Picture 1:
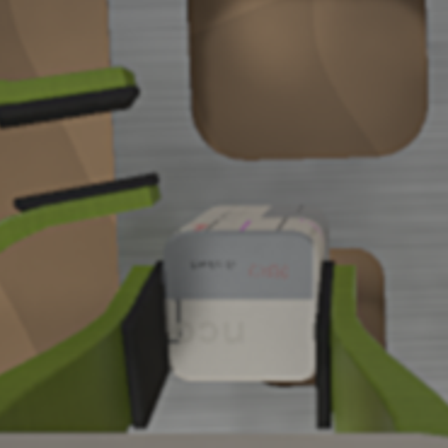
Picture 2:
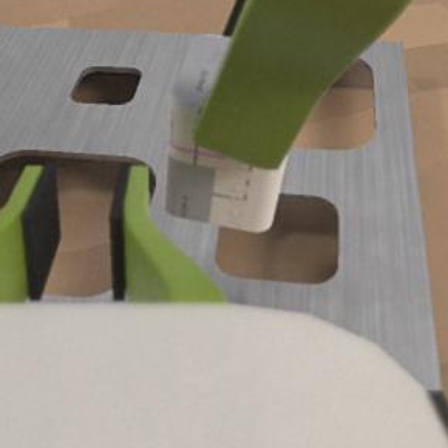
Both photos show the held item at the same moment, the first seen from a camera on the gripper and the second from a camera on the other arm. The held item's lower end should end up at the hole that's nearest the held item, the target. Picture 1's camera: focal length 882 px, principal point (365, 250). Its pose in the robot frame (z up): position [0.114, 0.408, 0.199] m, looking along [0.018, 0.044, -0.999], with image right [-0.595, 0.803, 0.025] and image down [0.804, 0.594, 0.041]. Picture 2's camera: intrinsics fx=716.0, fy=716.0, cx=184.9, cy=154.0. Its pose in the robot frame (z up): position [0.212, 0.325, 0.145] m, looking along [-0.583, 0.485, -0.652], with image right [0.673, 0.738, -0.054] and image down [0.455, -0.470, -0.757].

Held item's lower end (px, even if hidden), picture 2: (223, 187)
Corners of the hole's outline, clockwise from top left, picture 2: (226, 189), (339, 197), (338, 287), (210, 275)
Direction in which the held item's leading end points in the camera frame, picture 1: [0.01, -0.17, 0.99]
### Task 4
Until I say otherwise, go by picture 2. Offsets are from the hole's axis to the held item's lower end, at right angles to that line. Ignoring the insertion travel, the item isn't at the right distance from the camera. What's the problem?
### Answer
It's too close to the camera.
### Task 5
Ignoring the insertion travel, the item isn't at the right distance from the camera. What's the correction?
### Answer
Move it farther from the camera.
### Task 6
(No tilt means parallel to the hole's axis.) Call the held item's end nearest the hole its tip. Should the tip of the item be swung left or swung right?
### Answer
It should be swung right.
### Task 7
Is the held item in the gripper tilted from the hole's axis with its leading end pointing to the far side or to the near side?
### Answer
Far side
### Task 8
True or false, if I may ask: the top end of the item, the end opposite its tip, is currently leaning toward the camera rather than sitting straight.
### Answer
True
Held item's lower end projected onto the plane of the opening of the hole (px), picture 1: (275, 261)
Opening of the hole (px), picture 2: (278, 234)
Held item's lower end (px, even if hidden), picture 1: (266, 268)
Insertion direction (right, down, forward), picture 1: [-0.02, -0.04, 1.00]
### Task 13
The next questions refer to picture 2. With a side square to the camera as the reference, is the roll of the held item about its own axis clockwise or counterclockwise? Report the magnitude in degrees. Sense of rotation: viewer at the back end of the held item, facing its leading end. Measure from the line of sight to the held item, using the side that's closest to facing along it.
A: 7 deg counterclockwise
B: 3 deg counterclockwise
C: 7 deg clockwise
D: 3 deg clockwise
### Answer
D
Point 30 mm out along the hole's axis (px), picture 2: (282, 139)
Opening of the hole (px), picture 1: (316, 317)
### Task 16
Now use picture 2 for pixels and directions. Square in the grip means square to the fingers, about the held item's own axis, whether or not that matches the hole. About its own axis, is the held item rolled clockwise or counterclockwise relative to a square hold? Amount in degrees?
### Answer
0 deg
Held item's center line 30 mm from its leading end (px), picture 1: (242, 306)
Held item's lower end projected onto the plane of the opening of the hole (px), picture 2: (224, 255)
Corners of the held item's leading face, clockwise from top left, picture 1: (204, 208), (325, 209), (326, 326), (208, 326)
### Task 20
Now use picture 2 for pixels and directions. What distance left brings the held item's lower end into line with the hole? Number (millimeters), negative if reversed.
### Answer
-12.6
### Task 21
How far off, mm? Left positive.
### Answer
12.6 mm
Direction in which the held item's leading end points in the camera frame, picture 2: [-0.07, 0.72, 0.69]
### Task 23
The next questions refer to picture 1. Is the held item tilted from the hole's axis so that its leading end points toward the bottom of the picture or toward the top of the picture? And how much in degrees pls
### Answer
Up, 7 deg
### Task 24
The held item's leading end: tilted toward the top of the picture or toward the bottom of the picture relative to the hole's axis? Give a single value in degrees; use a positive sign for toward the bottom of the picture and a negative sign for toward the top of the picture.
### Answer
-7
